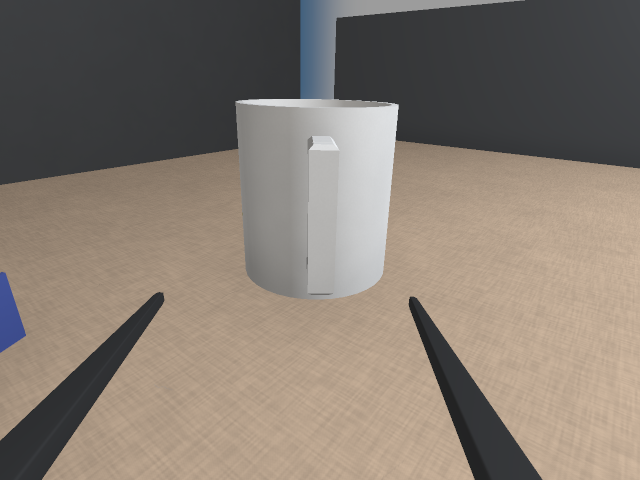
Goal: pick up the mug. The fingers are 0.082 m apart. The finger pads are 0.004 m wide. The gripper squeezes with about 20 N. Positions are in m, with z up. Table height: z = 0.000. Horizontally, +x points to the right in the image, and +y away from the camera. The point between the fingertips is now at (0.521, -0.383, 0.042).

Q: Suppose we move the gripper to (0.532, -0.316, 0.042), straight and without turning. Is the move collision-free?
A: Yes.

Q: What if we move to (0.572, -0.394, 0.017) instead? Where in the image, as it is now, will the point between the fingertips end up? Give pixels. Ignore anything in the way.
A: (436, 384)

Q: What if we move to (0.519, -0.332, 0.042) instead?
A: (289, 240)
